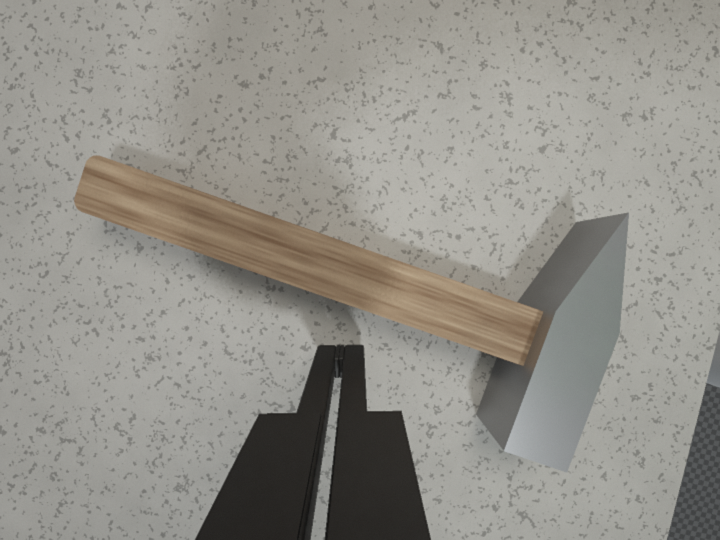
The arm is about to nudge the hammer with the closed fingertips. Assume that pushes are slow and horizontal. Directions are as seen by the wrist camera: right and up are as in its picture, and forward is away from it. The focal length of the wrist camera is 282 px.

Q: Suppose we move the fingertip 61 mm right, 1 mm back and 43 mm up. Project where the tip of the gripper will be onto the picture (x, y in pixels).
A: [461, 269]

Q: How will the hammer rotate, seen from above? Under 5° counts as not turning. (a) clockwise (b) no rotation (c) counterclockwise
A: a
